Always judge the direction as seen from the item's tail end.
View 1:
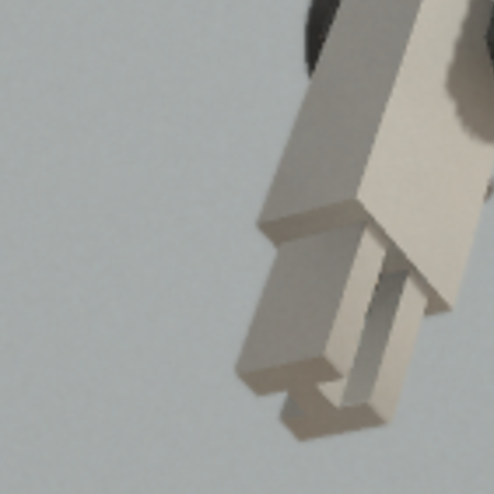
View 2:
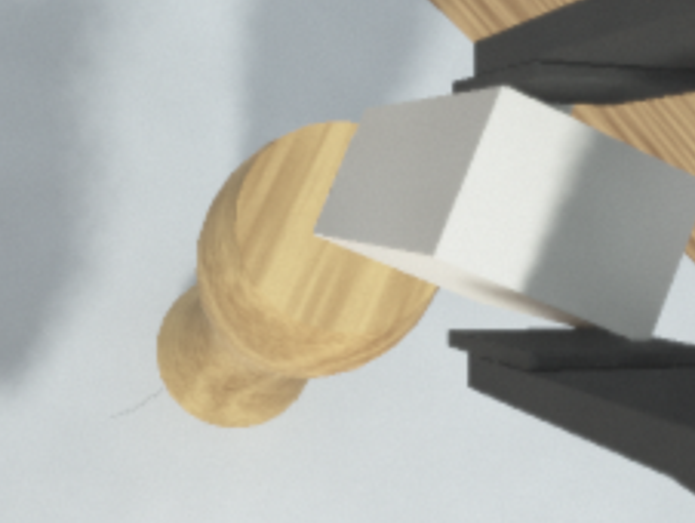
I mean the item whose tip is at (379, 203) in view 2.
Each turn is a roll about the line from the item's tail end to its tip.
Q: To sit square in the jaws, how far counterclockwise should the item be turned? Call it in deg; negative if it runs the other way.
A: +22

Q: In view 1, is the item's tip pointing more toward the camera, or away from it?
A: toward

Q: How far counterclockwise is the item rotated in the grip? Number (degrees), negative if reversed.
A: -22
